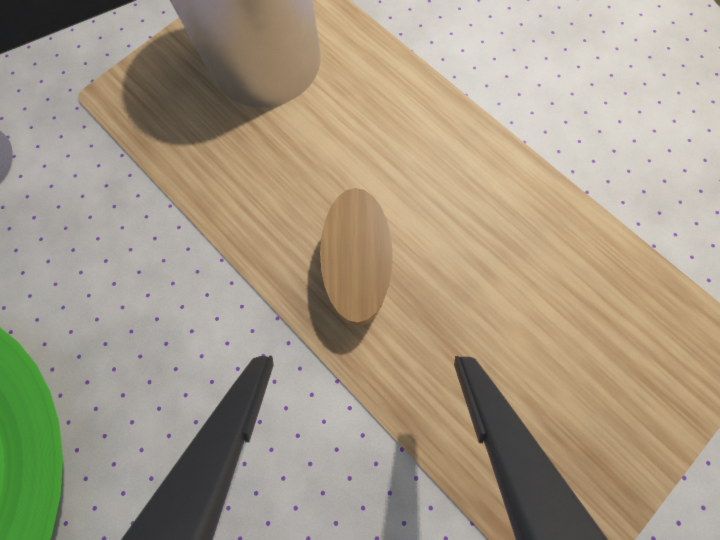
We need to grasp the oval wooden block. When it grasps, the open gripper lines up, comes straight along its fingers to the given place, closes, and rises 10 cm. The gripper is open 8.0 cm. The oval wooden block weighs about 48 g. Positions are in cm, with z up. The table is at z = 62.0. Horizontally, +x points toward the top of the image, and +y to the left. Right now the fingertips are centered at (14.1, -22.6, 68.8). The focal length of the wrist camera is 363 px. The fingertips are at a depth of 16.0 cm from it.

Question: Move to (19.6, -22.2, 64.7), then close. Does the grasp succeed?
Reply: Yes.
